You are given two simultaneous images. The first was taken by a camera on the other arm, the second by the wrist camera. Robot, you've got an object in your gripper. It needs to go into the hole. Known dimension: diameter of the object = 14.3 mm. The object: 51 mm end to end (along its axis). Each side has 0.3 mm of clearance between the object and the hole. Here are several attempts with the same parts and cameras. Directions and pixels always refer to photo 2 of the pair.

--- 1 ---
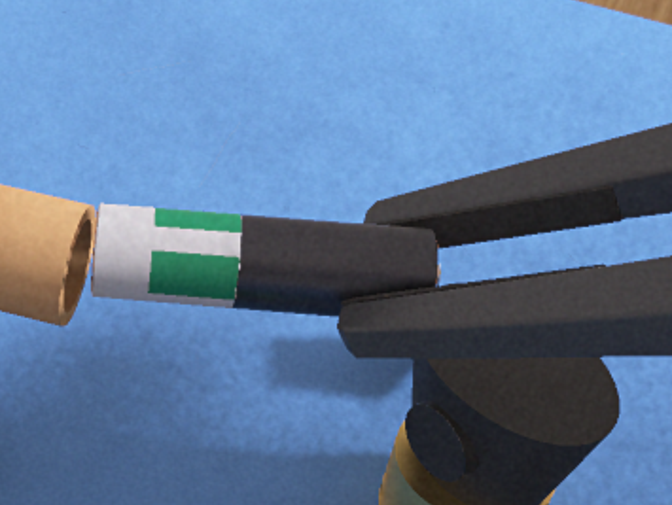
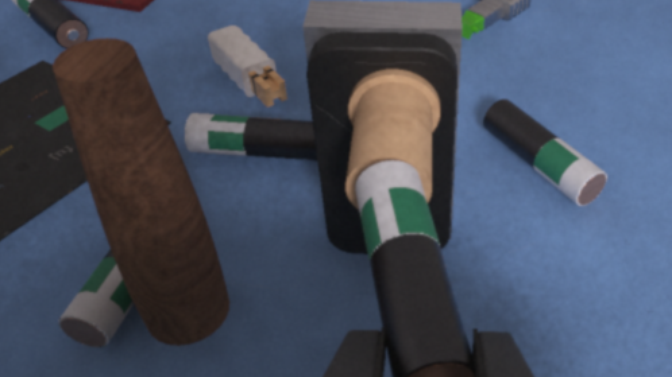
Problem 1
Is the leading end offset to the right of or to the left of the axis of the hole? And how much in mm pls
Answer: Left, 0.4 mm
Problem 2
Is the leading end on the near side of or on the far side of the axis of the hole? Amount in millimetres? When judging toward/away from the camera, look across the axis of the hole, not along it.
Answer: Near side, 4.3 mm
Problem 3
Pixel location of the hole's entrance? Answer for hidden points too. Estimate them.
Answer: (388, 189)
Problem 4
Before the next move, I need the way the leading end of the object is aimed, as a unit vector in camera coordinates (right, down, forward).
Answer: [-0.21, -0.67, 0.72]

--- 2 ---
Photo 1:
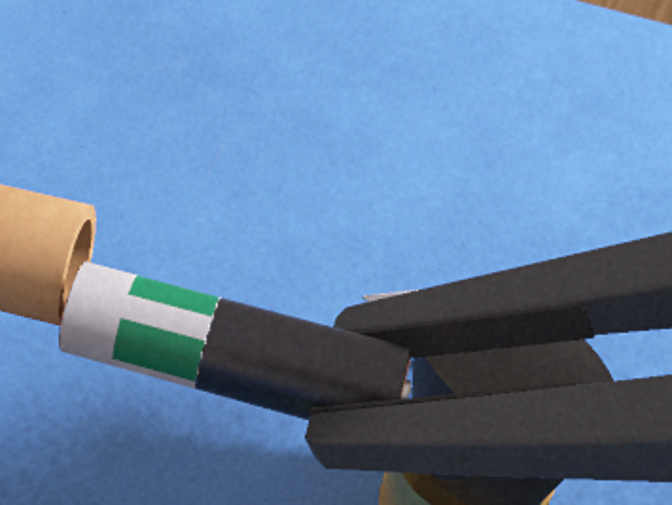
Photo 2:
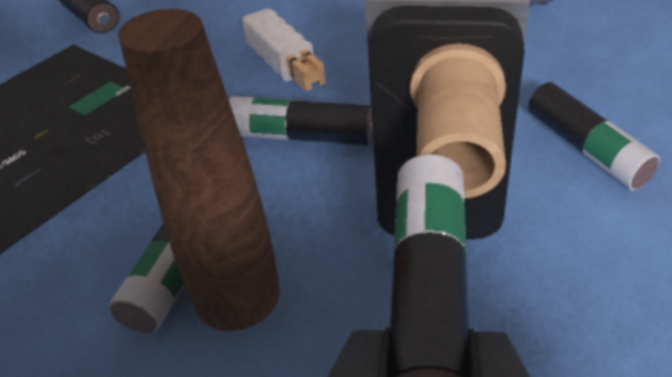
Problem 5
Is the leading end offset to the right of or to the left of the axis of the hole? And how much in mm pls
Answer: Left, 6.6 mm
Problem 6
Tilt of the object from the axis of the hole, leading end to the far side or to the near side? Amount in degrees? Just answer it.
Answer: Near side, 2°
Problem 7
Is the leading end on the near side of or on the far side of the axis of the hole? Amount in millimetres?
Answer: Far side, 1.8 mm
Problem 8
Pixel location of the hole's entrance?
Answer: (460, 167)
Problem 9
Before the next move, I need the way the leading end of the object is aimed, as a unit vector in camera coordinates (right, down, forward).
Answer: [0.01, -0.71, 0.71]

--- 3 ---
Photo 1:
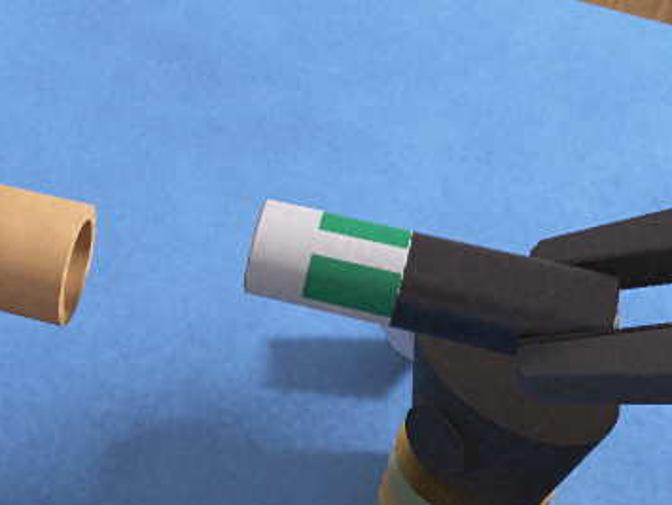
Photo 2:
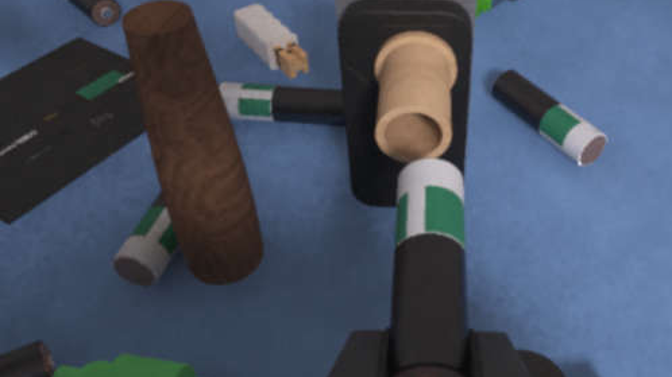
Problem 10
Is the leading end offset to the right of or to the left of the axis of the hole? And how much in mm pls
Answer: Right, 4.3 mm
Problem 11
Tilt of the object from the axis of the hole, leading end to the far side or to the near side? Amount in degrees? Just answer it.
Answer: 0°
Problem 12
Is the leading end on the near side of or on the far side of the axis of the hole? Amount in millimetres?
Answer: Near side, 8.5 mm
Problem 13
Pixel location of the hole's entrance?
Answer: (413, 135)
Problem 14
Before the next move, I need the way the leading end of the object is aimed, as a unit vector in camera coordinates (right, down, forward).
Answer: [0.01, -0.68, 0.73]

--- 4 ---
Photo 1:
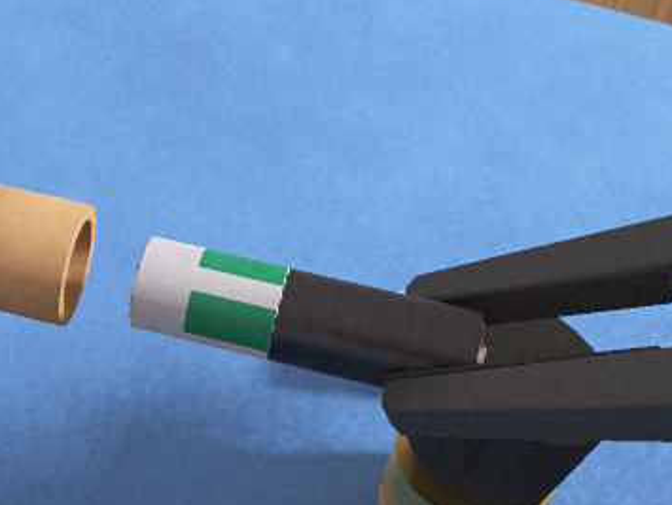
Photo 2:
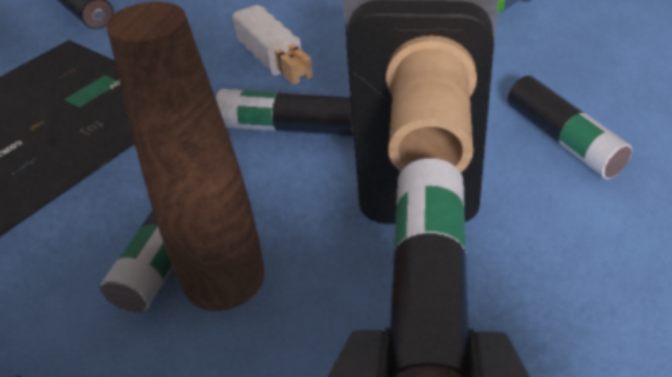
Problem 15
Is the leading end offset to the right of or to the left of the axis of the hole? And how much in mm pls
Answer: 0.0 mm
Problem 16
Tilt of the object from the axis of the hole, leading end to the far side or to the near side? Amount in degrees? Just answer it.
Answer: 0°
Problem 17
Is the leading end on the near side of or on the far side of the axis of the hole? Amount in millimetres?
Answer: 0.0 mm
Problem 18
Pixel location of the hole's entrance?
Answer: (430, 151)
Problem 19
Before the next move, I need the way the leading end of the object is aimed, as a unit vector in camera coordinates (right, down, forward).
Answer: [0.01, -0.68, 0.73]

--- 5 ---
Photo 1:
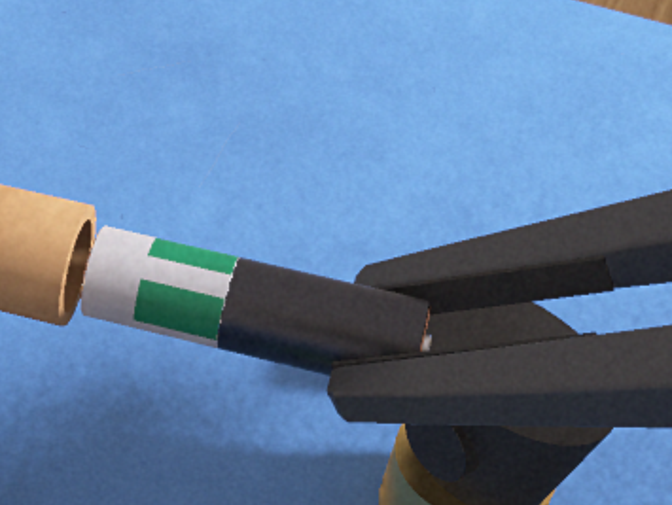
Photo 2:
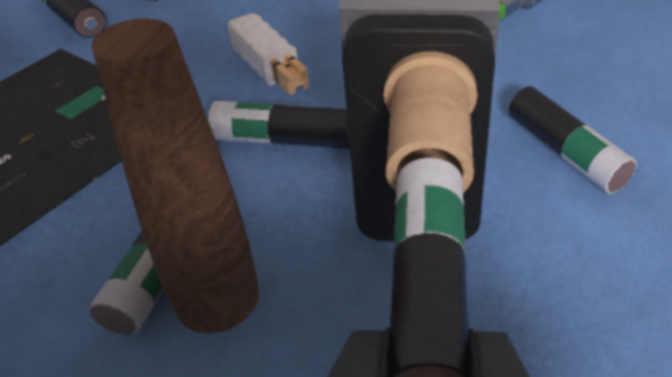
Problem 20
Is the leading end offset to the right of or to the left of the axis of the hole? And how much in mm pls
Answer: 0.0 mm
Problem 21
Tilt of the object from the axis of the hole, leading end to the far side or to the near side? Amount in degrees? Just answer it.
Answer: 0°
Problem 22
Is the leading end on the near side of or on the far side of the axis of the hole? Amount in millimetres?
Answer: Far side, 0.2 mm
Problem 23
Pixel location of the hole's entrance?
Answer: (429, 173)
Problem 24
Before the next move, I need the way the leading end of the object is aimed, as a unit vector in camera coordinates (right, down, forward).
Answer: [0.00, -0.68, 0.73]
